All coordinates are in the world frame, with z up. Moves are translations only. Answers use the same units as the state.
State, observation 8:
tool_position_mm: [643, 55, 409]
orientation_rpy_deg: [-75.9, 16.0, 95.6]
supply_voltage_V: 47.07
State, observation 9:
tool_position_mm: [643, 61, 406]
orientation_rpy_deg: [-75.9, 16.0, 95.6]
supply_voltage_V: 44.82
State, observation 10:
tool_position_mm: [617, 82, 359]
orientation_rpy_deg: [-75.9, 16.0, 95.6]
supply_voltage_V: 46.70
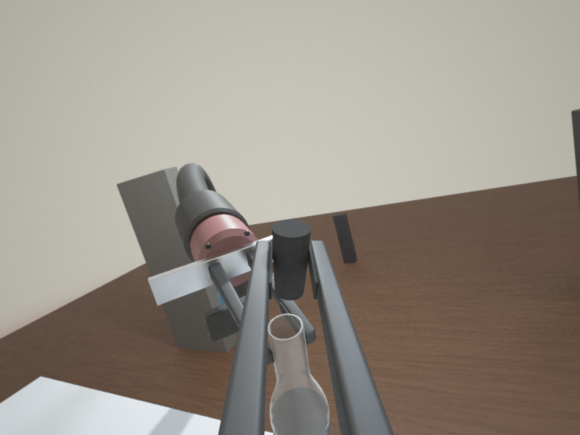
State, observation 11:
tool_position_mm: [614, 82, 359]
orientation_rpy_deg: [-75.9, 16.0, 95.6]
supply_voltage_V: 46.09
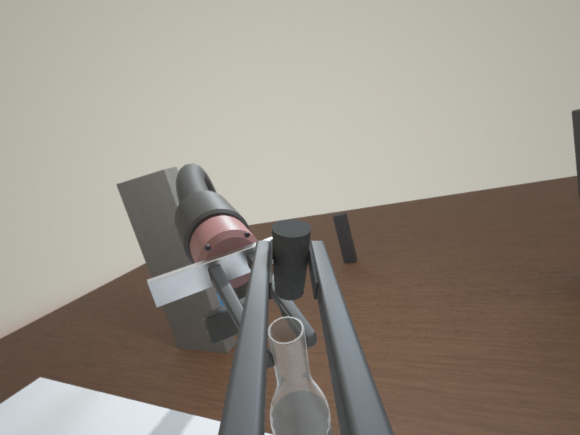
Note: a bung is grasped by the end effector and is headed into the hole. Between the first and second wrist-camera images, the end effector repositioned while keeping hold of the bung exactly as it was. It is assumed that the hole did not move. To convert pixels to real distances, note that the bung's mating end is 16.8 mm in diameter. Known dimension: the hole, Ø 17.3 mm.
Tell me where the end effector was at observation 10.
[617, 82, 359]

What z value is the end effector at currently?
359 mm

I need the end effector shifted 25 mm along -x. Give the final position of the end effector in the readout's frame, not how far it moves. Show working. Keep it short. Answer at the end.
Now at [614, 82, 359]
Move by [-25, 0, 0]
x: 614 - 25 = 589
y: 82 + 0 = 82
z: 359 + 0 = 359
=> [589, 82, 359]
